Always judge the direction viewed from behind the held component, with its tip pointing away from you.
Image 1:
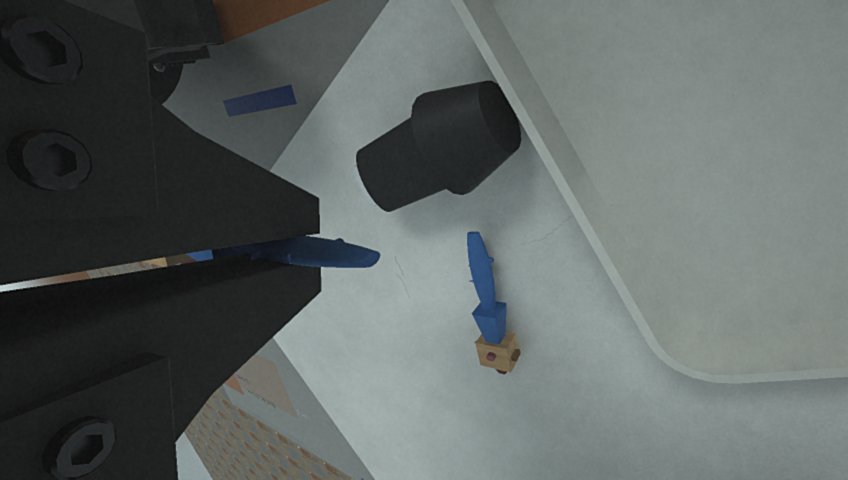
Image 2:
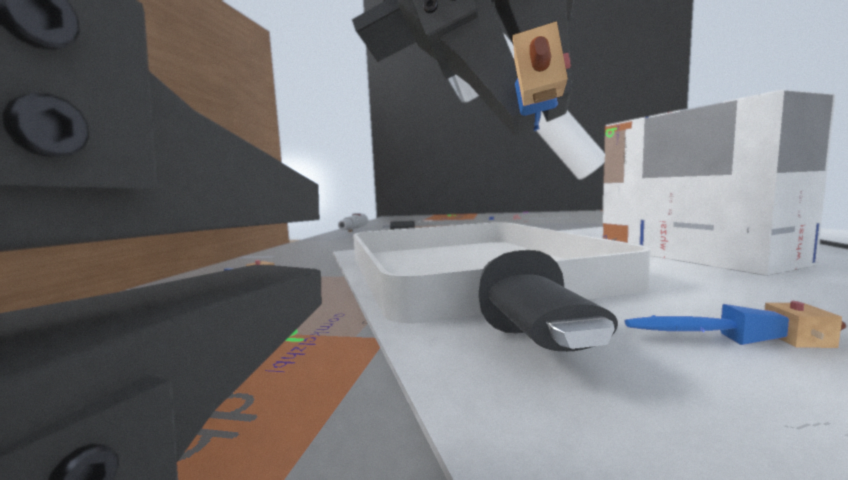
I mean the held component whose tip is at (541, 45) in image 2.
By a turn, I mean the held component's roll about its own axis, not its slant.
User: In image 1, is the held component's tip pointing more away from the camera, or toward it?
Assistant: away
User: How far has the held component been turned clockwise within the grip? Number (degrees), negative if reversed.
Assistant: -10
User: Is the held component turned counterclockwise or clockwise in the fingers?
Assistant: counterclockwise
